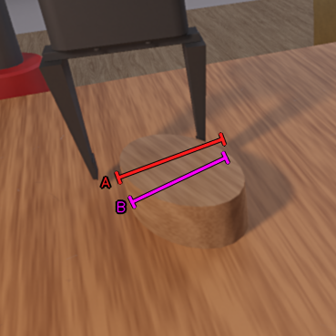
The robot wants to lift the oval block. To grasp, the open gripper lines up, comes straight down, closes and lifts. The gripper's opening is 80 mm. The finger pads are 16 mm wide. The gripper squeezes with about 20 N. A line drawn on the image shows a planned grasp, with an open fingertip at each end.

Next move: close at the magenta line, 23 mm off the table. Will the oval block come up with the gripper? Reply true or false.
true
